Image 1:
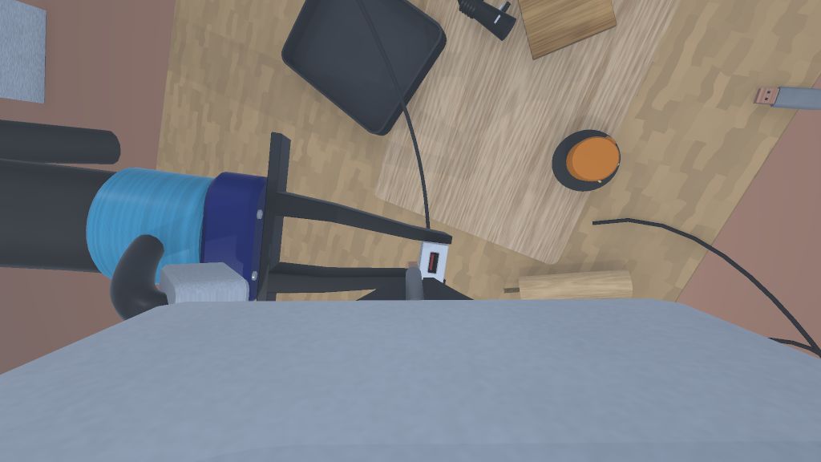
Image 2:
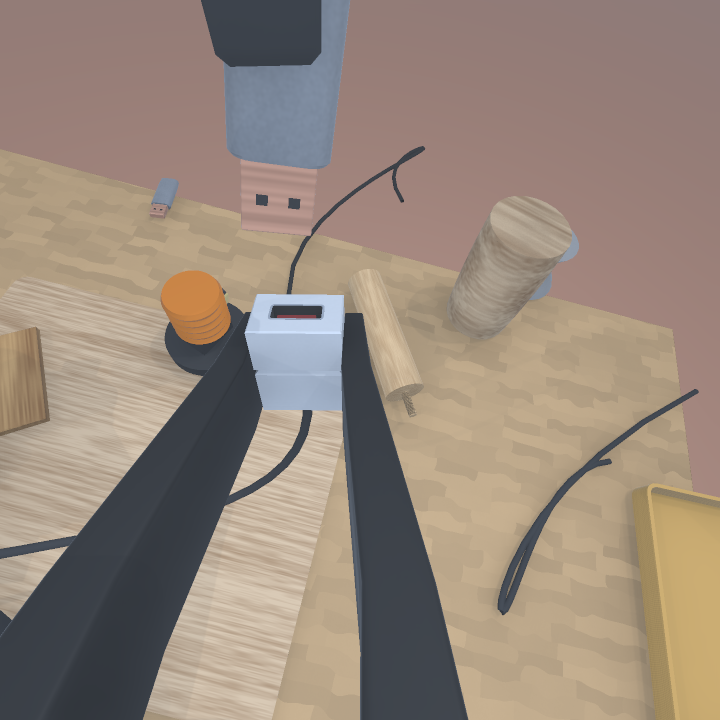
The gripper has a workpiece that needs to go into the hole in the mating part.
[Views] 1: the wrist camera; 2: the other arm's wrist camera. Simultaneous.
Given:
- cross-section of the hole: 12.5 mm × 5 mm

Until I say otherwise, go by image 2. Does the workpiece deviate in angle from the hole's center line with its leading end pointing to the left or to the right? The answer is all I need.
Left

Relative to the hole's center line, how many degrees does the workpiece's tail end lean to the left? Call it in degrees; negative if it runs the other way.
-10

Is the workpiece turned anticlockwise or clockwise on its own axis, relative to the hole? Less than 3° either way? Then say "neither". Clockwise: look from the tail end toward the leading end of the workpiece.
Anticlockwise

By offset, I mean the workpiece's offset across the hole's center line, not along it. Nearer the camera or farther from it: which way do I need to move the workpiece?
Farther from it.

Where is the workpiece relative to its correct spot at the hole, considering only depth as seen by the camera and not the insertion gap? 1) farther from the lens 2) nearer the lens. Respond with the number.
2
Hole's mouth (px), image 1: [433, 262]
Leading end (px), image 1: [413, 272]
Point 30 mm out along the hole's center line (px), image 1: [436, 274]
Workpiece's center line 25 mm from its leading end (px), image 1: [414, 294]
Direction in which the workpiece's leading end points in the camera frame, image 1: [0.00, -0.28, 0.96]
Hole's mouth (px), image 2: [296, 311]
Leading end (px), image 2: [276, 227]
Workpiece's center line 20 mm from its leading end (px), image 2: [282, 100]
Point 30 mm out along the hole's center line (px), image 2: [281, 191]
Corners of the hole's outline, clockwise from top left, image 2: [272, 305], [322, 305], [321, 318], [269, 318]
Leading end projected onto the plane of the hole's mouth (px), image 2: [293, 345]
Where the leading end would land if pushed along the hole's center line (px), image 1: [413, 261]

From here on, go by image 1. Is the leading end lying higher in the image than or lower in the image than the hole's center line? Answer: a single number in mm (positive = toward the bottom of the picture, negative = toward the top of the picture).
-0.9
